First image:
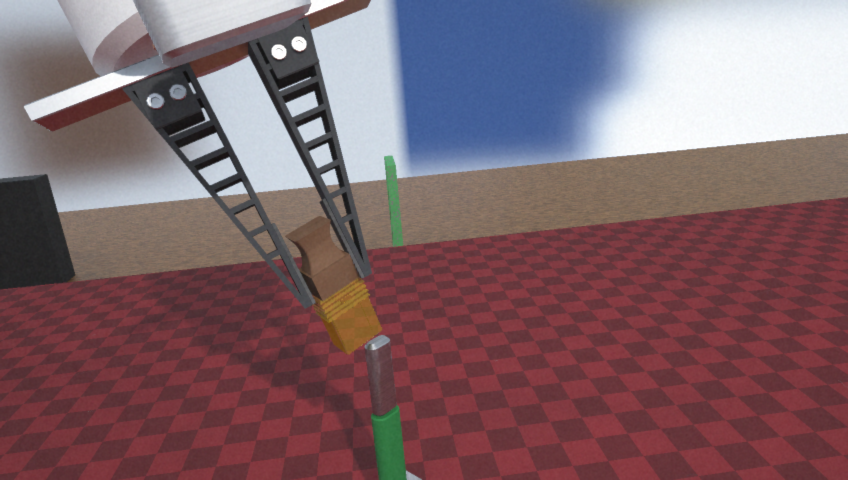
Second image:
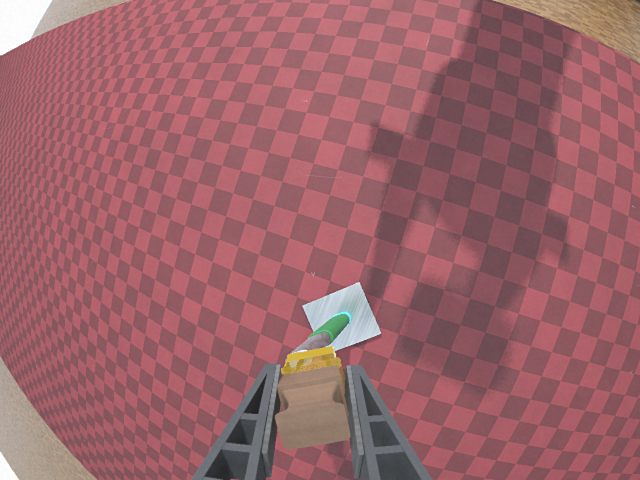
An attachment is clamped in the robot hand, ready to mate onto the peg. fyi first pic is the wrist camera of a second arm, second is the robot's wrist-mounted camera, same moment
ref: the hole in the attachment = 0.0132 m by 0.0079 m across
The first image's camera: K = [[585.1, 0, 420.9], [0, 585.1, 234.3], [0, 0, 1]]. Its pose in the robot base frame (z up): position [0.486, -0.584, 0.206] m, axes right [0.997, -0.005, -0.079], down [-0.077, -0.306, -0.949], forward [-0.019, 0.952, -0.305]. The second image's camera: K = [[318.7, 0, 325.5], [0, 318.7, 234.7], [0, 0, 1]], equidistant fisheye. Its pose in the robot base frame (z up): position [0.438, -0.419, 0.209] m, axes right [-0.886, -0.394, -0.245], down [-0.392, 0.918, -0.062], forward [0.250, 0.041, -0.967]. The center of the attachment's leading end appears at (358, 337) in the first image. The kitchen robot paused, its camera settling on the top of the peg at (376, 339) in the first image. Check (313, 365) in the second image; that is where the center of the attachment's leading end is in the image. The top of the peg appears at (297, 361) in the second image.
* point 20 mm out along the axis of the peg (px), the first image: (371, 295)
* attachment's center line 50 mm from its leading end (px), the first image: (311, 235)
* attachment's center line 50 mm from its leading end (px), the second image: (313, 421)
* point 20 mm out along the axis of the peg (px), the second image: (278, 378)
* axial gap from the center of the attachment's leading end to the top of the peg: 3.5 mm
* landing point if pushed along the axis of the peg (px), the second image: (316, 362)
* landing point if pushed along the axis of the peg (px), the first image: (359, 344)
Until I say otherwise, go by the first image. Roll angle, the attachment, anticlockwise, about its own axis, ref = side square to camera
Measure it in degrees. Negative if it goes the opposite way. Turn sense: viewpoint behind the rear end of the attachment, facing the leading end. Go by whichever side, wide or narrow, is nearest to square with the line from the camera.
+18
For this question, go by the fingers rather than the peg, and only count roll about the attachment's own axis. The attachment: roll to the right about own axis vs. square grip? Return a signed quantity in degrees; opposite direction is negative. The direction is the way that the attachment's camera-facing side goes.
+12
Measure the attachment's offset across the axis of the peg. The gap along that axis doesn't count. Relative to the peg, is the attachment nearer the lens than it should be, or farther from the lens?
Nearer
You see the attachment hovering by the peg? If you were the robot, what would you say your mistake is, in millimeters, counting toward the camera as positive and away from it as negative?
+2.4 mm
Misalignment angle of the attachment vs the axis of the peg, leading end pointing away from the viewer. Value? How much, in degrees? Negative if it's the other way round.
+8
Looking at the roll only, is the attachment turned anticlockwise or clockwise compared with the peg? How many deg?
clockwise, 12°
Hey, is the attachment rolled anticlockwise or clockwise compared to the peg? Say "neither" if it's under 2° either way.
clockwise
